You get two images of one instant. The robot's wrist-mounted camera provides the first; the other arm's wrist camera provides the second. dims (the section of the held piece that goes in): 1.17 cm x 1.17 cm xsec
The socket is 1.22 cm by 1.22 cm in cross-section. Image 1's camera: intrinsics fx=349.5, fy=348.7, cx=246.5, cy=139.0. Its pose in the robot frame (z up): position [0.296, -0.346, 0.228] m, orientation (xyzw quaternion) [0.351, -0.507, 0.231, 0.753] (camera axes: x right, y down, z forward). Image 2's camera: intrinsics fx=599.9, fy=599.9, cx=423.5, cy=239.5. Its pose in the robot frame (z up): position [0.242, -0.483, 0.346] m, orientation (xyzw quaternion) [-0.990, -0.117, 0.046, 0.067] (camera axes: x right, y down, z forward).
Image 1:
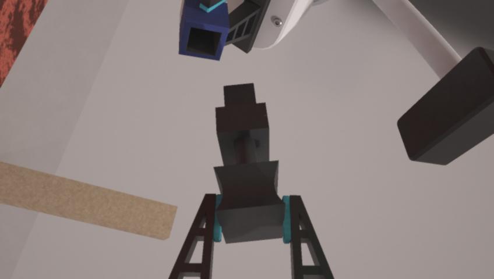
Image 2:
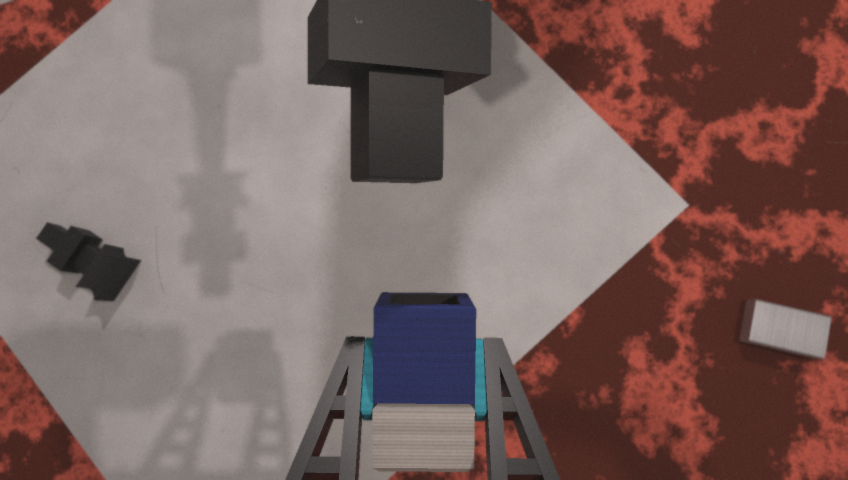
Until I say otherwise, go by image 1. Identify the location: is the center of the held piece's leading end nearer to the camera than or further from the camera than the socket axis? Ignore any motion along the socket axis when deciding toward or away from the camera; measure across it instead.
further
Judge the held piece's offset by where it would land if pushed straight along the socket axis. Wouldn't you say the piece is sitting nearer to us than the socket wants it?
No
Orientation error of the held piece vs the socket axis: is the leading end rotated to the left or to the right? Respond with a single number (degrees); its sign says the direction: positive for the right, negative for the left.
0
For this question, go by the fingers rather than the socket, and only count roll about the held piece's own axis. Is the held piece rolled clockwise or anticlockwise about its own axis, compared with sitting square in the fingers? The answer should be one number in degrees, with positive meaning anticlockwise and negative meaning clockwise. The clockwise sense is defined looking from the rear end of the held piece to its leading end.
3
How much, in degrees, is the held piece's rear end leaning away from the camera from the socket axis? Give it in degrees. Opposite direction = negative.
0
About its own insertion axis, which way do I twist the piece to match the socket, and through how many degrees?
Clockwise, through 20 degrees.
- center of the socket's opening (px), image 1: (203, 42)
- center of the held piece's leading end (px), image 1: (239, 93)
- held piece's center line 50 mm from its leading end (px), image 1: (251, 212)
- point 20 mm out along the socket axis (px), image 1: (204, 77)
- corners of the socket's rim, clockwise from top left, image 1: (190, 27), (221, 33), (214, 56), (185, 51)
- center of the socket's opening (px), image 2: (424, 298)
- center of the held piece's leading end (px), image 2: (395, 181)
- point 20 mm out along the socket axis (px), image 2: (425, 190)
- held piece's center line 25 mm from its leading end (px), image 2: (395, 20)
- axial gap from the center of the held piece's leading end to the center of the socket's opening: 20.9 mm
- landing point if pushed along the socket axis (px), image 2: (393, 312)
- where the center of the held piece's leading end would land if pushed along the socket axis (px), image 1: (235, 57)
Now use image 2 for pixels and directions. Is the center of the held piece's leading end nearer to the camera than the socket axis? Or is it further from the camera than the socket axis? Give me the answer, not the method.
nearer
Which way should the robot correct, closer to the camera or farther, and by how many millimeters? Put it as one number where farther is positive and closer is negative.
+14.9 mm
